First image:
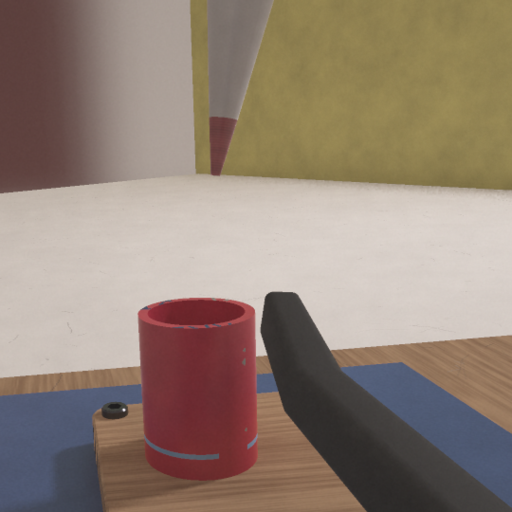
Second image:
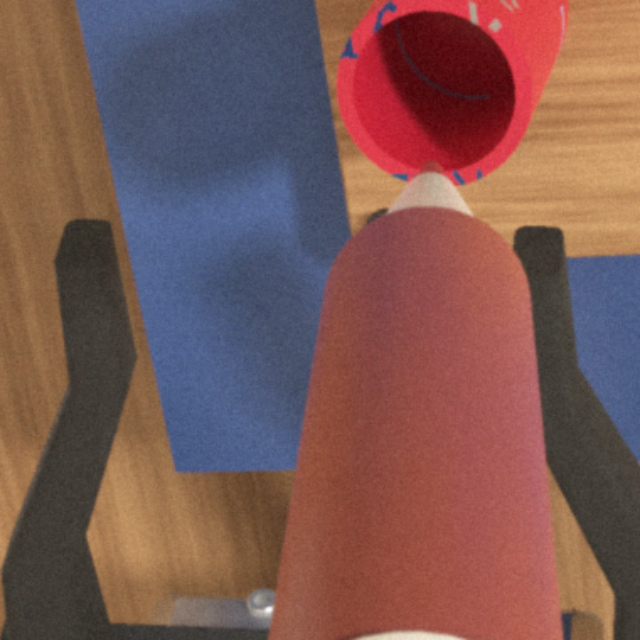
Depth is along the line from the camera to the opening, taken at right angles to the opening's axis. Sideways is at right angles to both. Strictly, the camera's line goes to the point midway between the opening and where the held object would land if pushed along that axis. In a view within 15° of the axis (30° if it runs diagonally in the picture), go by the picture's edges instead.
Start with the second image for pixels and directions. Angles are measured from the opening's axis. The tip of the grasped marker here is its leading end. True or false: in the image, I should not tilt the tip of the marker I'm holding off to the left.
True
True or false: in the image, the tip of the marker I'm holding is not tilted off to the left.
False
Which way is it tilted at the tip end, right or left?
left
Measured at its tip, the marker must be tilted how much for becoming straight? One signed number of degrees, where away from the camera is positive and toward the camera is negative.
-10°
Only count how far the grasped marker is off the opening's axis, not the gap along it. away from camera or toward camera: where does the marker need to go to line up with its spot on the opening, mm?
away from camera, 3.4 mm
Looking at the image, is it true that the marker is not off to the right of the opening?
No
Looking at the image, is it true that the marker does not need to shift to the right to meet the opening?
Yes
